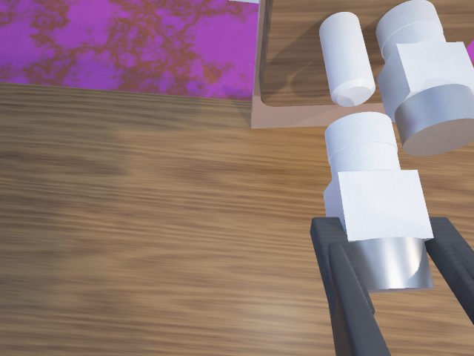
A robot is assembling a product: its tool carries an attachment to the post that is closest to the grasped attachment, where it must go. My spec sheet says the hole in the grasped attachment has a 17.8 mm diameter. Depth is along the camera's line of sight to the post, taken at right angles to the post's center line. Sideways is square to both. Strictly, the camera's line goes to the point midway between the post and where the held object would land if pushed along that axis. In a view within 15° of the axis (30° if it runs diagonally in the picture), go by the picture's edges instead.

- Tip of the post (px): [353, 96]

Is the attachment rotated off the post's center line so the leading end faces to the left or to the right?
Right

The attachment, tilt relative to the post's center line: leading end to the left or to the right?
Right
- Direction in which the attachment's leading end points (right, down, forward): [-0.03, -0.93, 0.37]
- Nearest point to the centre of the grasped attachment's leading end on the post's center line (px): [360, 127]
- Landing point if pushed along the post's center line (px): [350, 98]

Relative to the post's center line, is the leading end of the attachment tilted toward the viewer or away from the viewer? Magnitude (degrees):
1° toward
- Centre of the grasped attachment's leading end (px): [357, 128]
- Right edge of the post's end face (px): [371, 92]
